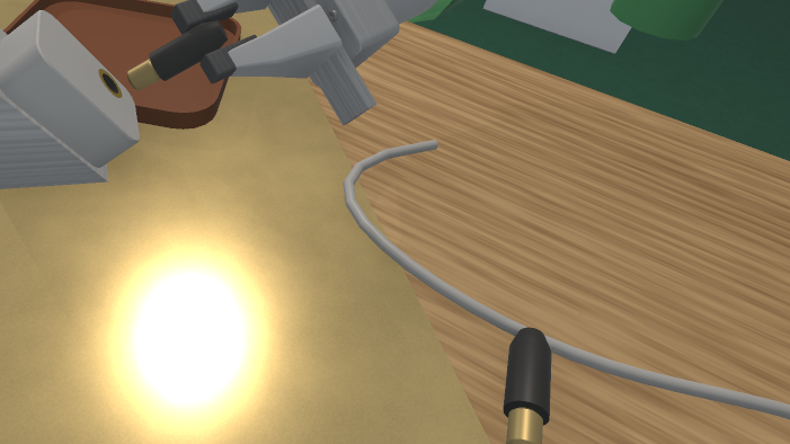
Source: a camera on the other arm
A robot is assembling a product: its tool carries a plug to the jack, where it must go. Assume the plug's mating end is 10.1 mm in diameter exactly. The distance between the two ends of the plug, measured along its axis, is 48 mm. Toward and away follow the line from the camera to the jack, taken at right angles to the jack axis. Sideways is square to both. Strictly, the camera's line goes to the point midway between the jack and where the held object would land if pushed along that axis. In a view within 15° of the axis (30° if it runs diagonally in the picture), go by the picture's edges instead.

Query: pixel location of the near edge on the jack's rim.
(107, 85)
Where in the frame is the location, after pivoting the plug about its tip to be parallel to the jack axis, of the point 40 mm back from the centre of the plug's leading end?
(203, 30)
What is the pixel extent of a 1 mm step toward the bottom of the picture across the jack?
2.3
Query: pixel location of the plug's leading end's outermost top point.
(127, 75)
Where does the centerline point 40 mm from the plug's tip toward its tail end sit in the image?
(208, 38)
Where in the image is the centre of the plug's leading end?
(131, 82)
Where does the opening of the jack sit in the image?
(110, 83)
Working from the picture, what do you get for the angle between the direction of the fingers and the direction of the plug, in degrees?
41°
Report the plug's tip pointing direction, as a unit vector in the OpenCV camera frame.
[-0.88, 0.42, 0.23]
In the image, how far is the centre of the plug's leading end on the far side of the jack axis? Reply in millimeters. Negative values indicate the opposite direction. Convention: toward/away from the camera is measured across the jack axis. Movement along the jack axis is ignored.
1.2
